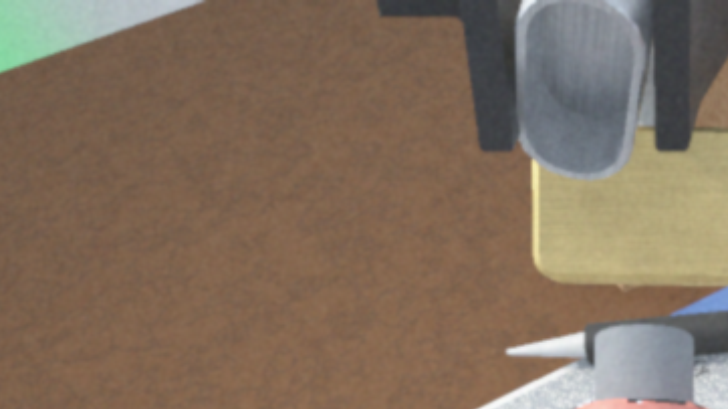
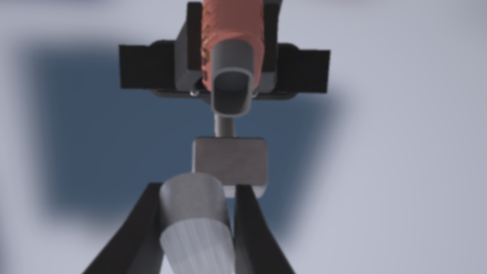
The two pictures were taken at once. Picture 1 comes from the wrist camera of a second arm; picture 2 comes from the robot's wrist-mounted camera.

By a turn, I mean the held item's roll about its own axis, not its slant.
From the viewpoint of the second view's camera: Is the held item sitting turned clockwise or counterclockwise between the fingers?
Counterclockwise
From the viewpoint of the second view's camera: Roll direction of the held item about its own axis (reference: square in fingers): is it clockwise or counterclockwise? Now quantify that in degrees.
Counterclockwise, 9°
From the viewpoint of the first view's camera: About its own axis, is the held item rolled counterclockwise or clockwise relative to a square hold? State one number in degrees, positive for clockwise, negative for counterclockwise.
9
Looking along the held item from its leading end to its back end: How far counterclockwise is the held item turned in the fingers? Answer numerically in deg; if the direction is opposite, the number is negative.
-9
